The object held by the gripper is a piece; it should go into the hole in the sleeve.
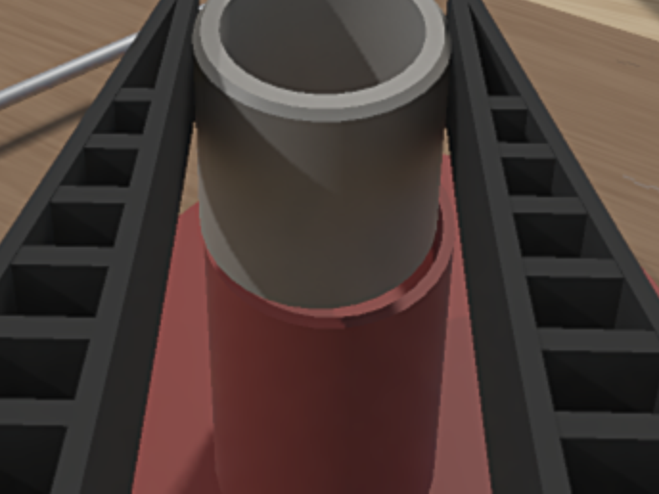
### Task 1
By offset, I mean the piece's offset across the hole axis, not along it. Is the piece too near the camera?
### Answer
Yes
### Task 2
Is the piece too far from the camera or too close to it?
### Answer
Too close to the camera, by 11 mm.
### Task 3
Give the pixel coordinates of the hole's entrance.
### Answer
(329, 216)
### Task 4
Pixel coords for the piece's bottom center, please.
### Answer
(318, 206)
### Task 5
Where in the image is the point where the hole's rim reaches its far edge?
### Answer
(329, 134)
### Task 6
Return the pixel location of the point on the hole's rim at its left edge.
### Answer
(215, 214)
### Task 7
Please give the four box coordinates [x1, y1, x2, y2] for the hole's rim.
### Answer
[214, 134, 442, 317]
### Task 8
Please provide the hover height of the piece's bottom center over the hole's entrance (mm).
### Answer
14
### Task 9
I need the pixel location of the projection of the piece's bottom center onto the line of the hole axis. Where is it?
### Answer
(330, 139)
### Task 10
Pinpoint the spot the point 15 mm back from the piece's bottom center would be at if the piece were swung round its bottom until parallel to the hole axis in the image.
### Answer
(319, 112)
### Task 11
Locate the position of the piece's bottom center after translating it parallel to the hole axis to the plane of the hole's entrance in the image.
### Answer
(317, 286)
